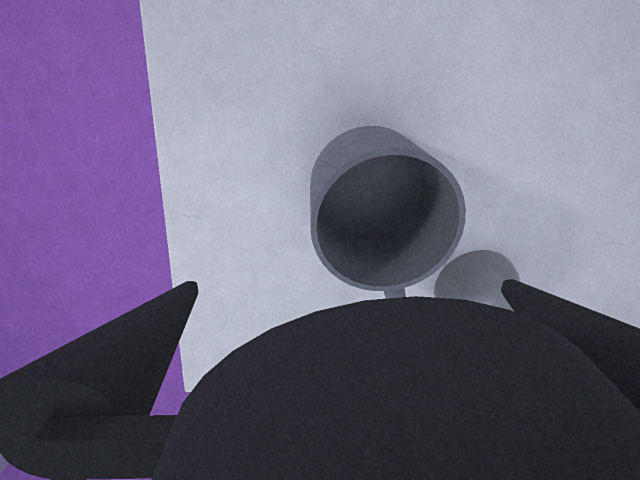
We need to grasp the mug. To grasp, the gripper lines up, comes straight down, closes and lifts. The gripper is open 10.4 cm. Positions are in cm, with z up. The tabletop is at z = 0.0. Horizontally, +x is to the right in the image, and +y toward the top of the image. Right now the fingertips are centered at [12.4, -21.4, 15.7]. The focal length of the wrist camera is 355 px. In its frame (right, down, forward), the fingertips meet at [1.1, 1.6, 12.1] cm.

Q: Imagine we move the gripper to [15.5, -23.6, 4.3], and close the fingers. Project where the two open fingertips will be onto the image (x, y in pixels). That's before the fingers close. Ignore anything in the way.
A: [299, 218] and [456, 218]

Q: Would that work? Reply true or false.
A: true

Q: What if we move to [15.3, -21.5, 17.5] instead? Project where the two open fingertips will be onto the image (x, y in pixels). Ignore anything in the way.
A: [277, 324] and [620, 322]

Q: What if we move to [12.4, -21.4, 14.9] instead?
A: [204, 275] and [491, 274]
